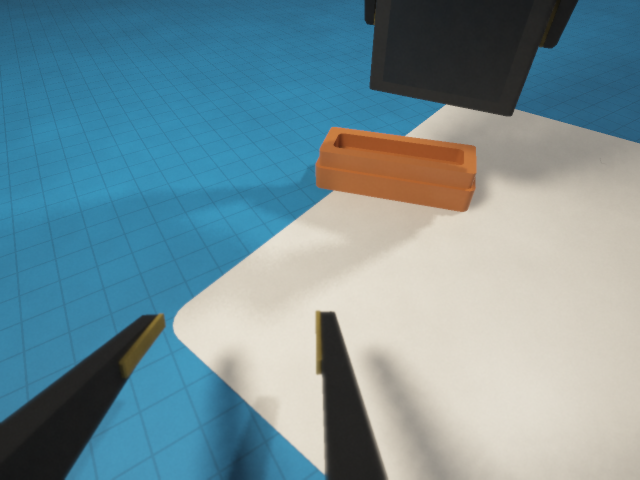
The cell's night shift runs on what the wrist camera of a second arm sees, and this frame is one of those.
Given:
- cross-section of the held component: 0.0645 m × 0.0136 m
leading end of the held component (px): x=439, y=96
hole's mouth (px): x=397, y=148
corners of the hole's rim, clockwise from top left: x=339, y=132, x=464, y=149, x=464, y=165, x=332, y=146
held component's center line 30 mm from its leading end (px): x=455, y=23
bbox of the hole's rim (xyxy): [332, 132, 464, 165]
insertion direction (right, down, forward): [0.00, 0.72, 0.70]
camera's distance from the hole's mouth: 20.3 cm
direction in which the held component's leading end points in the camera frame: [0.01, 0.69, 0.72]
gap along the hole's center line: 29 mm
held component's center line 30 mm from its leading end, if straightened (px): x=455, y=22
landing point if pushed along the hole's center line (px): x=426, y=152
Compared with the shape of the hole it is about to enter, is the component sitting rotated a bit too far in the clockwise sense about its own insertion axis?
Yes
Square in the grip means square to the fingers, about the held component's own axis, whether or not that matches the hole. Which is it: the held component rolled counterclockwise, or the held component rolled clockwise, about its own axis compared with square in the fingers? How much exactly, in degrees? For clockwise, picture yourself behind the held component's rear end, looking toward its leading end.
0°
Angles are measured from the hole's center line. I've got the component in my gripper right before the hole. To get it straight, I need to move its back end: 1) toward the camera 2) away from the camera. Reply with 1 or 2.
2
